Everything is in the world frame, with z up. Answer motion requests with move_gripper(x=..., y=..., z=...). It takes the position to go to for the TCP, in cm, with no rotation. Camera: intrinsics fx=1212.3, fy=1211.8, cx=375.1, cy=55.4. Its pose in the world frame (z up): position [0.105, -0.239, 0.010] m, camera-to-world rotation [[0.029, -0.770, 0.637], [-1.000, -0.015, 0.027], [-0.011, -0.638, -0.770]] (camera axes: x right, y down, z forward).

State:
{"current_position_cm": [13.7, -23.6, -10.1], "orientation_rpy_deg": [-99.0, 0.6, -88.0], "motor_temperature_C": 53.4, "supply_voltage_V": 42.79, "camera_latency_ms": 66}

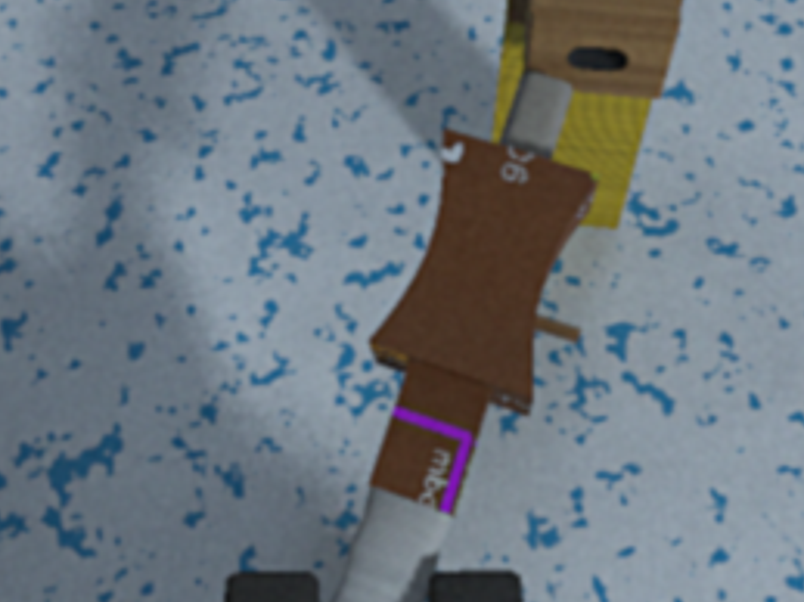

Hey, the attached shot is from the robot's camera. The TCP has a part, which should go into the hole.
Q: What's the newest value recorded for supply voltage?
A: 42.79 V
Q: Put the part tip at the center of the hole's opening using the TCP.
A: move_gripper(x=13.9, y=-24.1, z=-9.9)
